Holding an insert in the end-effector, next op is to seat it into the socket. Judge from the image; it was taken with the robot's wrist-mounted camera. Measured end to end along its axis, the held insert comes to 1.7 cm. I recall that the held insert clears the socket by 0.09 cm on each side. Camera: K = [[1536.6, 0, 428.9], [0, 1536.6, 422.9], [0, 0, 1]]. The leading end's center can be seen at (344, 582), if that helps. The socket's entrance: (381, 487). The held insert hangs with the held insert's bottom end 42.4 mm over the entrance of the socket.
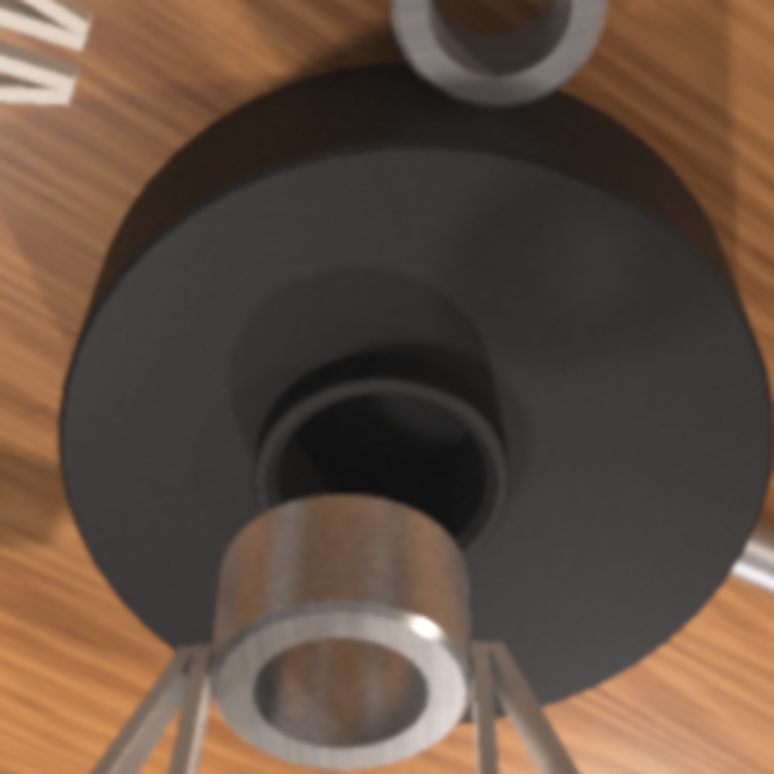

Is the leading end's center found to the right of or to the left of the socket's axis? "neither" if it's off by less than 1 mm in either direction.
Left
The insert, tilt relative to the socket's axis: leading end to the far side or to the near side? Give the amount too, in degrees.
Near side, 7.7°
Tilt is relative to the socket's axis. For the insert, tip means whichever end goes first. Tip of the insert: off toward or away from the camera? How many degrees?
Toward, 7.7°
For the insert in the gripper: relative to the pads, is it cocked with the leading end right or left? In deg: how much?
Left, 0.3°
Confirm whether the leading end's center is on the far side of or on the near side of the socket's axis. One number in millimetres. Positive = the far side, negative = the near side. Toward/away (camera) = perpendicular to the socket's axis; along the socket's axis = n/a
-16.7
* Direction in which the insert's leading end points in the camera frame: [-0.02, -0.66, 0.75]
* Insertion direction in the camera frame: [-0.02, -0.56, 0.83]
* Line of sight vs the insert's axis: 47.6°
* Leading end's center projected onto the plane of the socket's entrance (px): (353, 393)
